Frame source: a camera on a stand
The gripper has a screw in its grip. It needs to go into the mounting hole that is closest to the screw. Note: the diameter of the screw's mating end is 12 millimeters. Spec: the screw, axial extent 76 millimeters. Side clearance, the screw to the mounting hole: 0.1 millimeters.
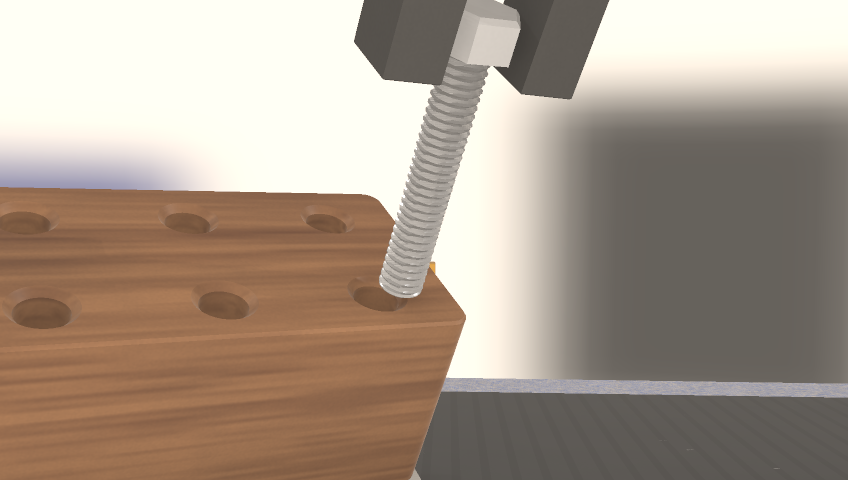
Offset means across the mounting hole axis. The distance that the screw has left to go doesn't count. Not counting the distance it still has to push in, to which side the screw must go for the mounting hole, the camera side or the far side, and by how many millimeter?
To the camera side, 2.7 mm.
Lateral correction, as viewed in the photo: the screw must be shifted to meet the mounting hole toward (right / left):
Left
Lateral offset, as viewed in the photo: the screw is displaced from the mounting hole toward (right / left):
Right
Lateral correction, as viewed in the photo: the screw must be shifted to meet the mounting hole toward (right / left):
Left
